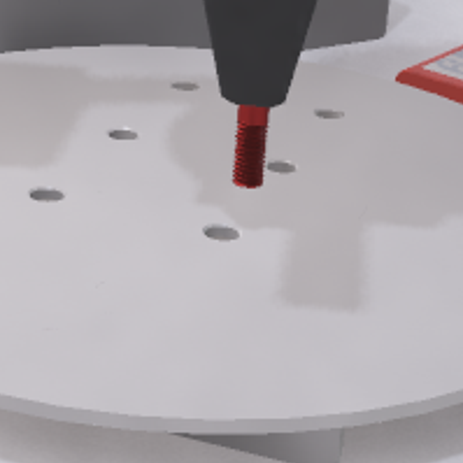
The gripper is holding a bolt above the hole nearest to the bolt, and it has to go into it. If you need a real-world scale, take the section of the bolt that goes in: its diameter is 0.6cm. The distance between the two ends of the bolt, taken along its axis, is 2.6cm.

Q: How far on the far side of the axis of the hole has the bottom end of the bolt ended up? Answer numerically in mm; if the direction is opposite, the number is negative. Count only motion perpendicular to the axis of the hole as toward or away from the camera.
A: 1.6

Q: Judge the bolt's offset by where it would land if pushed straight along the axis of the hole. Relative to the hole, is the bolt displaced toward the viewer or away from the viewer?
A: Away from the viewer

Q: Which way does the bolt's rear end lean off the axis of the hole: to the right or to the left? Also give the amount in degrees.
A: right, 1°
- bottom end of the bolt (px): [247, 183]
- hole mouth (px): [222, 231]
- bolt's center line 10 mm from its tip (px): [251, 131]
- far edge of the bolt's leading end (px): [247, 178]
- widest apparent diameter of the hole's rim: 35 px
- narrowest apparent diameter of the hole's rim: 15 px
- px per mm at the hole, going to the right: 5.3
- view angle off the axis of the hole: 64°
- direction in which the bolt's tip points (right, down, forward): [-0.11, 0.90, 0.42]
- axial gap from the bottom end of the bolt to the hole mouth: 9.6 mm
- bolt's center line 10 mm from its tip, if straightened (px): [251, 133]
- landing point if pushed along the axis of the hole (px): [244, 229]
